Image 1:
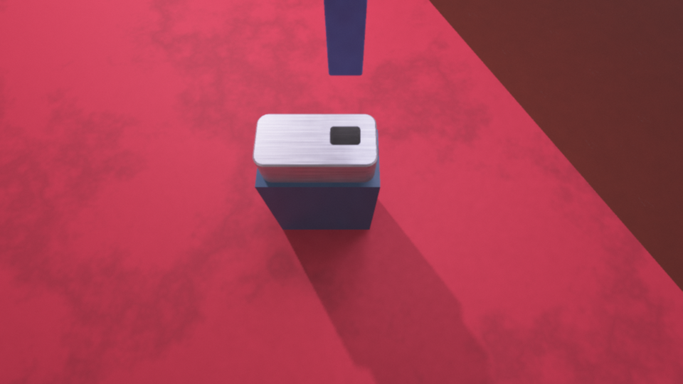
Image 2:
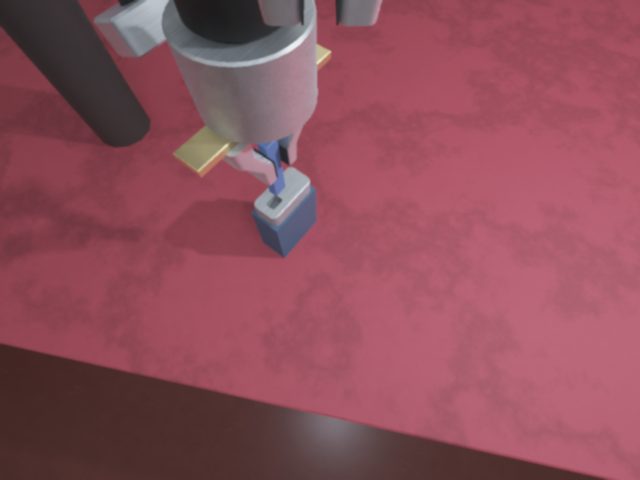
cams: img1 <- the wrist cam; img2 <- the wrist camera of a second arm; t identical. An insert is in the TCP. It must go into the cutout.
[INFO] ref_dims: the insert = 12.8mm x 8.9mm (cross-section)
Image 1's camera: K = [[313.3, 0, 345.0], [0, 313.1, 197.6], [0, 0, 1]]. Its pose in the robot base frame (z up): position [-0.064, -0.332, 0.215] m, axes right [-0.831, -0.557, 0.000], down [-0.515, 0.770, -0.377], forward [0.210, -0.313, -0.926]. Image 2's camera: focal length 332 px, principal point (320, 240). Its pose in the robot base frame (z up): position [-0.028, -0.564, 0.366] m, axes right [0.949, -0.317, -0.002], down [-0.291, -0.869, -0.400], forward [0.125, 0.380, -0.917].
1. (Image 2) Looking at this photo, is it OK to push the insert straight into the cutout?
Not yet. Shift the insert 5.5 mm left and 7.3 mm farther from the camera. Then push it straight in.
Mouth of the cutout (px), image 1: (345, 135)
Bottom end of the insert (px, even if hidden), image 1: (345, 67)
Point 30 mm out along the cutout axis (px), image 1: (345, 90)
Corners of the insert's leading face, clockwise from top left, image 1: (330, 59), (360, 59), (361, 75), (329, 75)
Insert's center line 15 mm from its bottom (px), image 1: (345, 33)
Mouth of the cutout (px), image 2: (274, 202)
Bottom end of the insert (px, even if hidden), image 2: (277, 189)
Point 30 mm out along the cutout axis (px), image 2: (269, 184)
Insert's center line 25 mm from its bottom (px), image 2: (273, 171)
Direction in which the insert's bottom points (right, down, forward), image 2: [0.00, 0.40, 0.92]
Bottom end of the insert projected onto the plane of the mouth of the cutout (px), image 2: (281, 207)
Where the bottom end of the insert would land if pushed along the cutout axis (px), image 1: (345, 119)
